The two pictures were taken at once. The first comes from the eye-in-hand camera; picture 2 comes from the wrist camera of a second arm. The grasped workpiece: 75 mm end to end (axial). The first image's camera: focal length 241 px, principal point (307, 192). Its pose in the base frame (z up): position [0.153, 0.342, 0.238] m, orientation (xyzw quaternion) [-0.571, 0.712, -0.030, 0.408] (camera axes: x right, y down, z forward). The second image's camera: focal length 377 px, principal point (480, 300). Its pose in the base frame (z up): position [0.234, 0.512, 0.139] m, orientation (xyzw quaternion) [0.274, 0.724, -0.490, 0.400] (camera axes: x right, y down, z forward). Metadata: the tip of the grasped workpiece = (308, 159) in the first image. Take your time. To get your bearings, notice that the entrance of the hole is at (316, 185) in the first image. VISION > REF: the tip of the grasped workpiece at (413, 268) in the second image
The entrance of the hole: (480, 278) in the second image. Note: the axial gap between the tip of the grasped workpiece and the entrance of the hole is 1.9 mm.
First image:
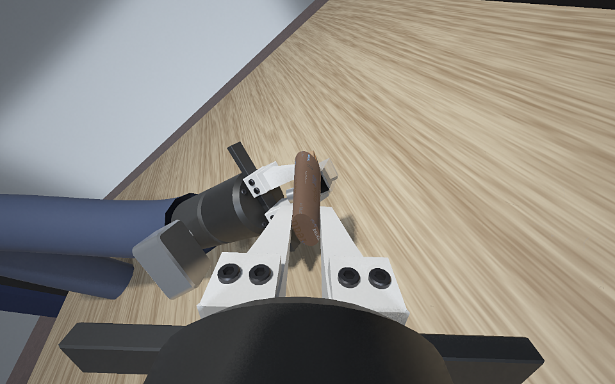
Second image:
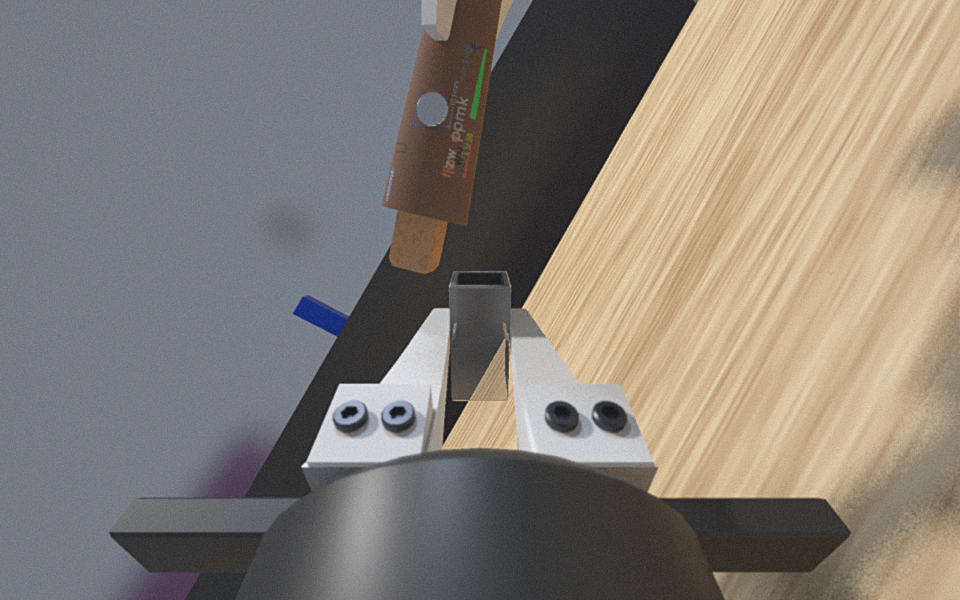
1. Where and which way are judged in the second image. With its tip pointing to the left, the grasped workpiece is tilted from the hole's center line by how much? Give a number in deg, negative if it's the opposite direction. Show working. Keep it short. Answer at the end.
Tip at (413, 268)
50 mm back along its center line: (448, 90)
If it were straight, that would be at (402, 78)
The difference has a component of 45.0 px to the right
At about 3.82 px/mm, that's 45.0 / 3.82 = 11.8 mm
Its rear end leans asin(11.8 / 50) = 14° that way, so its tip points to the left
Answer: +14
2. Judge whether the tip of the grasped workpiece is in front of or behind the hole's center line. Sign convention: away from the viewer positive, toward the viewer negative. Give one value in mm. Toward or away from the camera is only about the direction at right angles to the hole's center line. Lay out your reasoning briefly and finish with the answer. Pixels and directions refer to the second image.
The second image: tip at (413, 268), hole at (480, 278)
The first image: tip at (308, 159), hole at (316, 185)
Let g be the gap along the axis, d the offset away from the second image's camera, and s the offset to the right in the second image
s ≈ -19.4 mm
In the second image it looks 2.9 mm out along the axis: 0.96 g + 0.27 d + 0.03 s = 2.9
In the first image it looks -12.7 mm out along the axis: 0.41 g - 0.79 d + 0.45 s = -12.7
Solving: g = 1.9 mm, d = 6.0 mm
Answer: +6.0
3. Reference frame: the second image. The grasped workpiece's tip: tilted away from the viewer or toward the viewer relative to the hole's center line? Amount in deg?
6° toward
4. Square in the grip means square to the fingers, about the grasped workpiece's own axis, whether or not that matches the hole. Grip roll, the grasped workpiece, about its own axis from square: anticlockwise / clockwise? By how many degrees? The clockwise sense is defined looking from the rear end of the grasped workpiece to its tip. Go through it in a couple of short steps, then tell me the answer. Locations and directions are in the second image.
Across its tip, its midline runs from (398, 264) to (429, 272)
Square in the fingers, that would run from (401, 264) to (426, 272)
So it's rolled about 22° anticlockwise
Answer: 22° anticlockwise
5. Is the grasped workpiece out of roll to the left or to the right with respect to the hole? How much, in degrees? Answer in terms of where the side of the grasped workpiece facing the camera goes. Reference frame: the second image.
9° left
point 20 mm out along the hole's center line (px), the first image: (310, 196)
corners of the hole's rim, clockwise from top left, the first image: (305, 181), (320, 174), (328, 190), (313, 196)
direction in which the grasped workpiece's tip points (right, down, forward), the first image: [0.02, -0.52, 0.86]
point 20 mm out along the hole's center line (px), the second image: (480, 207)
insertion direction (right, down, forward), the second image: [0.00, 0.94, 0.33]
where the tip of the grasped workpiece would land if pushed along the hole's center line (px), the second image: (414, 274)
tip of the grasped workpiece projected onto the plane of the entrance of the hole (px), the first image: (309, 158)
